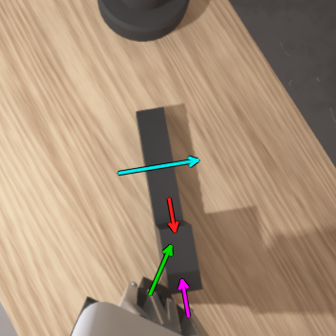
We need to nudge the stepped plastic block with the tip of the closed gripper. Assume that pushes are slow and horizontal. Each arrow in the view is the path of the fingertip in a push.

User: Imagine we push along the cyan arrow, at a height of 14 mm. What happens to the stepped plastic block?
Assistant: It slides, and turns clockwise by about 40° (seen from above).

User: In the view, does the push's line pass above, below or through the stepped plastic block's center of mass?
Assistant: Above it

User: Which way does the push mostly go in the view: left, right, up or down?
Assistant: right

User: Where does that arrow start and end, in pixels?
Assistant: From (119, 173) to (197, 160)
